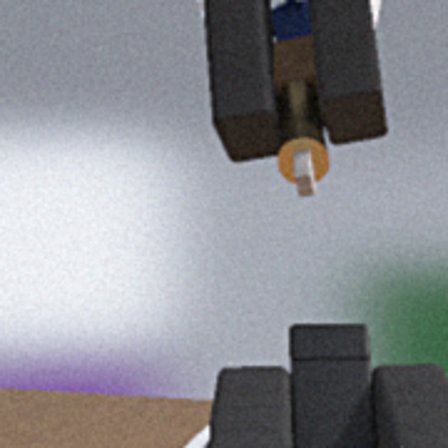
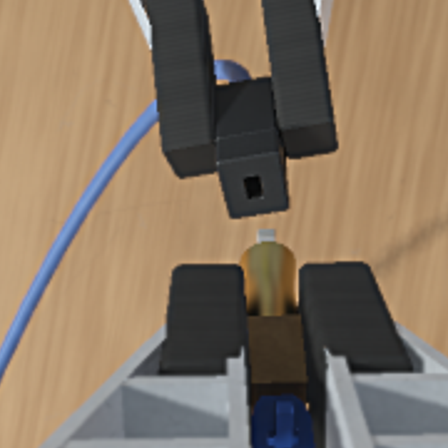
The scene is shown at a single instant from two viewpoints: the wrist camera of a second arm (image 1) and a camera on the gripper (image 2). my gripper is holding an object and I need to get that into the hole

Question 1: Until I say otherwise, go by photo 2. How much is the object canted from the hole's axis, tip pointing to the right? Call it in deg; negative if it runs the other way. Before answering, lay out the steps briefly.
Tip at (265, 239)
30 mm back along its center line: (276, 396)
If it were straight, that would be at (275, 396)
The difference has a component of 1.5 px to the right
At about 8.06 px/mm, that's 1.5 / 8.06 = 0.2 mm
Its back end leans asin(0.2 / 30) = 0° that way
Final answer: 0

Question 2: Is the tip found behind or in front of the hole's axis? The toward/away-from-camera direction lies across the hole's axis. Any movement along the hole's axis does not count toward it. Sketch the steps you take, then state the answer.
Photo 2: tip at (265, 239), hole at (253, 188)
Photo 1: tip at (304, 186), hole at (327, 352)
Let g be the gap along the axis, d the offset away from photo 2's camera, and s the offset to the right in photo 2
s ≈ 1.5 mm
In photo 2 it looks 7.5 mm out along the axis: 0.61 g + 0.79 d - 0.01 s = 7.5
In photo 1 it looks 25.0 mm out along the axis: 0.75 g - 0.66 d - 0.05 s = 25.0
Solving: g = 24.9 mm, d = -9.7 mm
Final answer: In front

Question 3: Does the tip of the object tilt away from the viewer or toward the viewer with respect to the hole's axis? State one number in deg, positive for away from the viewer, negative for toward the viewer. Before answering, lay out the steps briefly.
If it were straight, the object would be seen about 40° from end-on
It's seen about 40° from end-on
Its back end leans 40 - 40 = 0°
Final answer: 0

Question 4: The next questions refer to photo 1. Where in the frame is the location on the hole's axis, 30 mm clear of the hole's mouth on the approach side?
(320, 212)

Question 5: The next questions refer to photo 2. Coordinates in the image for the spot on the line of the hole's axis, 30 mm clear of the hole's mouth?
(259, 312)

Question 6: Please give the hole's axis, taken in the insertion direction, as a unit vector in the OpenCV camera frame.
[-0.01, -0.73, 0.69]

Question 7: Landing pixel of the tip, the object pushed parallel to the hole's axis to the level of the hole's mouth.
(259, 139)

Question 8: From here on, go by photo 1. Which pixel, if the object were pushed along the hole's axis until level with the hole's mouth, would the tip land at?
(309, 305)

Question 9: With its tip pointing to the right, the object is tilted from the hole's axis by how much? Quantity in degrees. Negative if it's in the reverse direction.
0
